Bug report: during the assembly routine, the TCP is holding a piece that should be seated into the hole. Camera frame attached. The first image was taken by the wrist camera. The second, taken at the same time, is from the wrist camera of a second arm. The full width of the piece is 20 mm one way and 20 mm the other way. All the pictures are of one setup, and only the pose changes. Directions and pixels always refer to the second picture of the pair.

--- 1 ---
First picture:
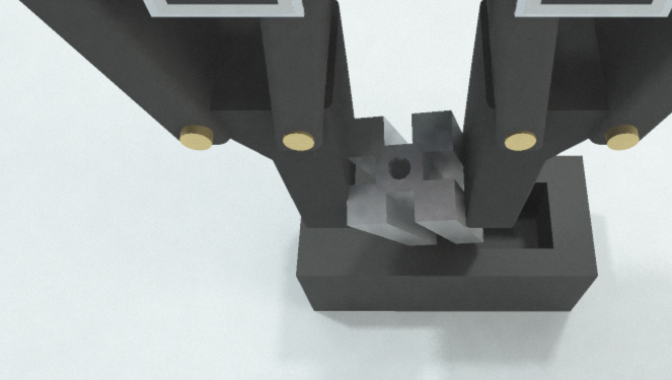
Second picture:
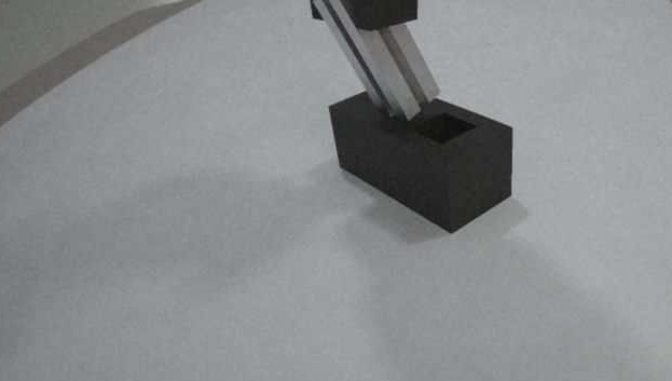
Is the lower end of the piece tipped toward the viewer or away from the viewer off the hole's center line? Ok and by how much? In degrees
away, 3°
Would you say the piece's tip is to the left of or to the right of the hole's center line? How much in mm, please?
left, 12.6 mm
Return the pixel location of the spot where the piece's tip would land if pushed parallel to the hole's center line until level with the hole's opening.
[411, 114]
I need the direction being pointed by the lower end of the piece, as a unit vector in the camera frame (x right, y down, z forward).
[0.40, 0.63, 0.67]

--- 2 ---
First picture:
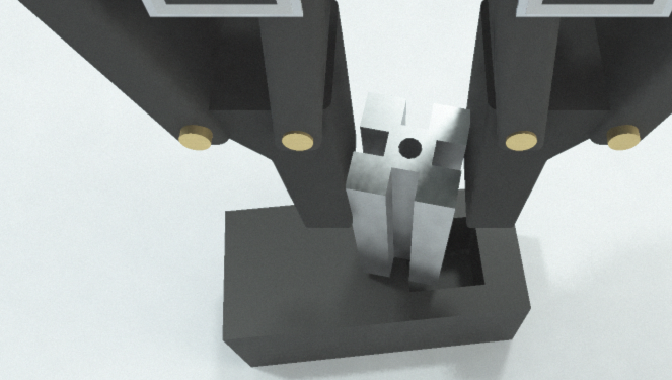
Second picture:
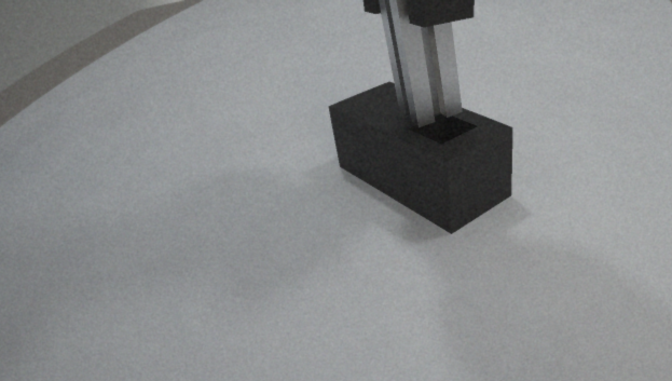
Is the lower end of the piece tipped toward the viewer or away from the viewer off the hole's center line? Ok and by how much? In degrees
away, 4°
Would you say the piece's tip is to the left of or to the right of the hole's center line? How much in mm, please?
left, 4.7 mm
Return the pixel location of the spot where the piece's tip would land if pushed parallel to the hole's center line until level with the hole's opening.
[430, 119]
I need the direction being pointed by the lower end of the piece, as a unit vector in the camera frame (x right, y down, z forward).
[0.12, 0.70, 0.71]

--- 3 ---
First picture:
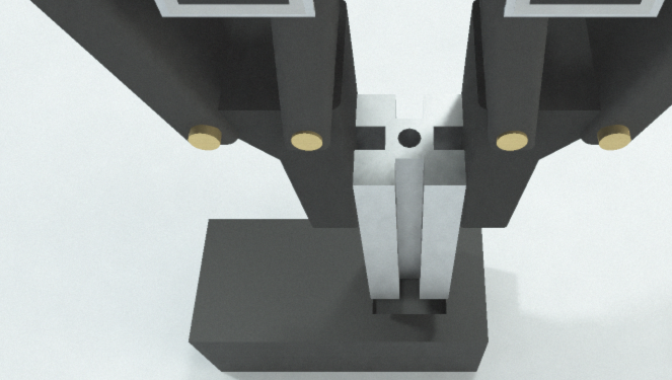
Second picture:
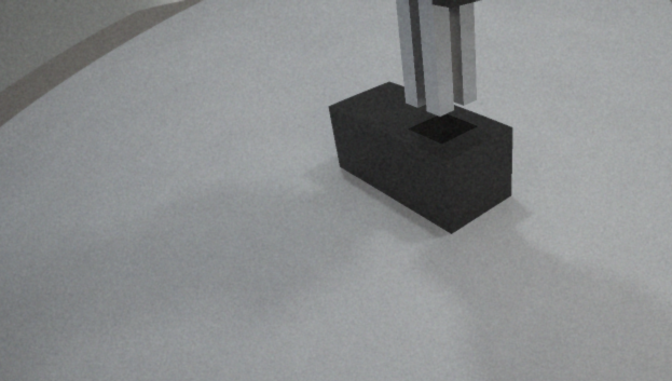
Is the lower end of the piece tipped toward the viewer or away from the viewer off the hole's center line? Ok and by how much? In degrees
0°
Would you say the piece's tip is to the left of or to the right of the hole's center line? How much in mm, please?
0.0 mm
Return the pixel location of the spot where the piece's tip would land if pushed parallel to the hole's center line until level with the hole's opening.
[442, 127]
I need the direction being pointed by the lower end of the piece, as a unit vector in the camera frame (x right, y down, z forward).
[0.05, 0.75, 0.66]

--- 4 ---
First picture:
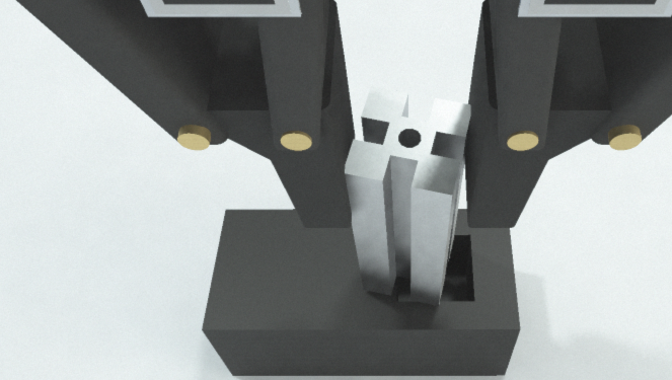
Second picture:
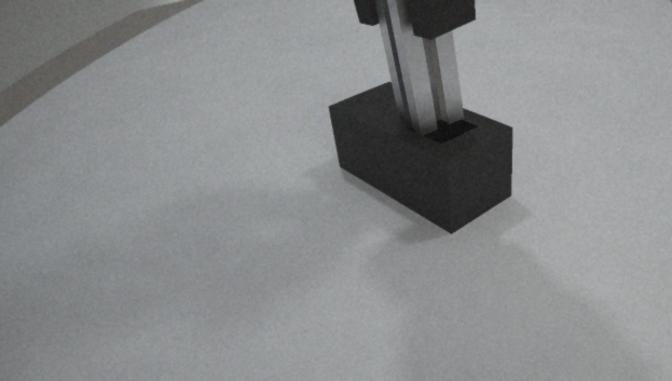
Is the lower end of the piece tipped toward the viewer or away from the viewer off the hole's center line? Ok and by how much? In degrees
away, 5°
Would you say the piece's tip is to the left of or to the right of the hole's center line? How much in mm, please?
left, 4.5 mm
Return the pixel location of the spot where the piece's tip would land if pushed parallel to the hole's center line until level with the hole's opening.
[431, 122]
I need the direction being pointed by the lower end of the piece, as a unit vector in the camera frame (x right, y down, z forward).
[0.13, 0.69, 0.72]

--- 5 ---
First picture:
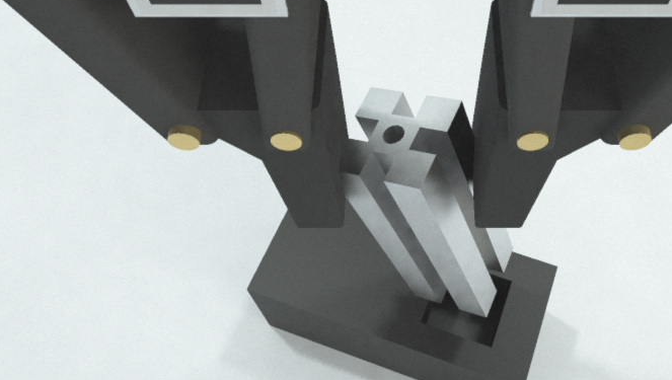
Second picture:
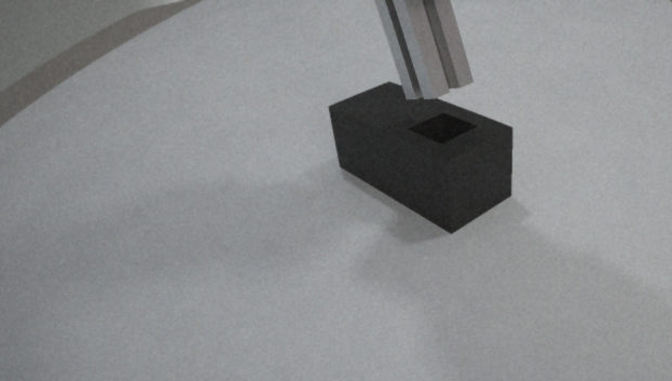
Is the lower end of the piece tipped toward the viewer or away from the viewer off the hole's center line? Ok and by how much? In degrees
toward, 12°
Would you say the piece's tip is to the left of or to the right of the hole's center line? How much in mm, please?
left, 0.3 mm
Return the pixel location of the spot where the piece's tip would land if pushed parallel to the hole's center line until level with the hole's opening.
[441, 124]
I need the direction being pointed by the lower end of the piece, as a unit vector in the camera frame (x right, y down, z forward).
[0.27, 0.84, 0.47]
